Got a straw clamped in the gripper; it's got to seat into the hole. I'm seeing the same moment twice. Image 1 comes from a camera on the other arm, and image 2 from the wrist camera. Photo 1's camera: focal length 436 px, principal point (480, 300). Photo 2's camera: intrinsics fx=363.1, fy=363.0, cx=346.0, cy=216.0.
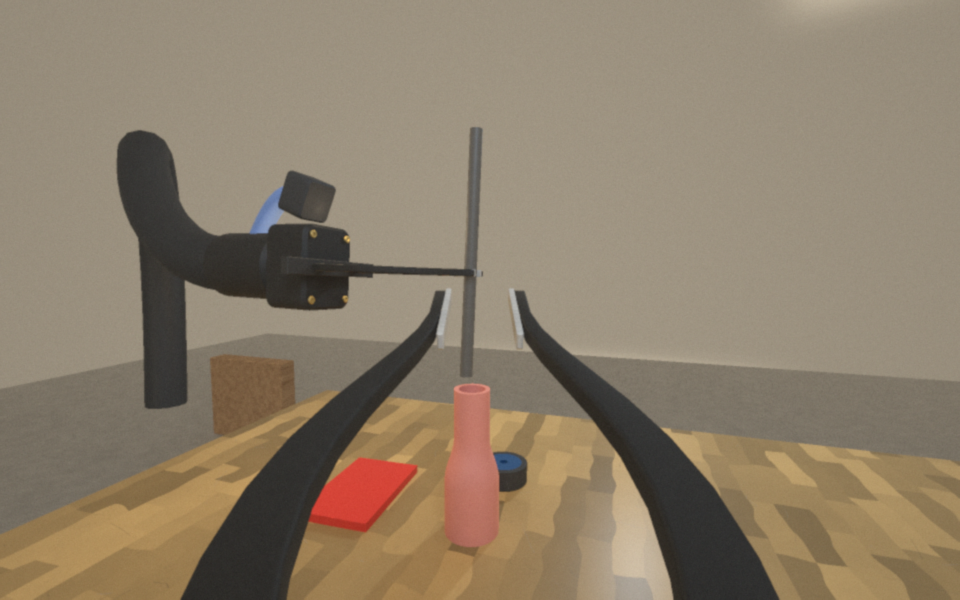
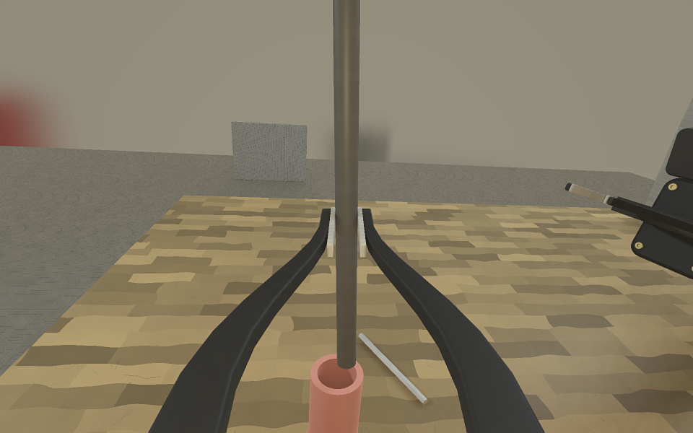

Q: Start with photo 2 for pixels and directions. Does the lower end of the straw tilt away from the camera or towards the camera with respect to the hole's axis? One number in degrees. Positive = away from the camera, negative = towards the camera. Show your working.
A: If it were straight, the straw would be seen about 47° from end-on
It's seen about 47° from end-on
Its rear end leans 47 - 47 = 0°
So: 0

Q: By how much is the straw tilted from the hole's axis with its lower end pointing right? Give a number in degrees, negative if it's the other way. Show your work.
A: Lower end at (346, 361)
50 mm back along its center line: (346, 252)
If it were straight, that would be at (355, 253)
The difference has a component of 8.9 px left
At about 2.78 px/mm, that's 8.9 / 2.78 = 3.2 mm
Its rear end leans asin(3.2 / 50) = 4° that way, so its lower end points right
So: 4

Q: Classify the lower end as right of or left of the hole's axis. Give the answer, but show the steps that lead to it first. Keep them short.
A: Lower end at (346, 361), hole at (337, 373)
Gap along the axis ≈ 8.6 mm
Pushed straight in, it lands at (345, 378)
Its miss has a component of 8.5 px right
Scale that way ≈ 2.37 px/mm
Offset = 8.5 / 2.37 = 3.6 mm
So: Right

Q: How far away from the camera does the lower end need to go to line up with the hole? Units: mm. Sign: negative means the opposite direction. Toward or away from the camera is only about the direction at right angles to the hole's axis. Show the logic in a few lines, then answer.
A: Photo 2: lower end at (346, 361), hole at (337, 373)
Photo 1: lower end at (466, 376), hole at (472, 388)
Let g be the gap along the axis, d the offset away from photo 2's camera, and s the offset to the right in photo 2
s ≈ 3.6 mm
In photo 2 it looks 4.4 mm out along the axis: 0.71 g + 0.71 d - 0.01 s = 4.4
In photo 1 it looks 7.6 mm out along the axis: 0.96 g - 0.13 d - 0.26 s = 7.6
Solving: g = 8.6 mm, d = -2.3 mm
So: 2.3
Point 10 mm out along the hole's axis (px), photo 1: (472, 373)
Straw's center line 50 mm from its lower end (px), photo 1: (469, 295)
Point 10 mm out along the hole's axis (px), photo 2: (338, 354)
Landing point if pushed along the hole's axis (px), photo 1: (466, 389)
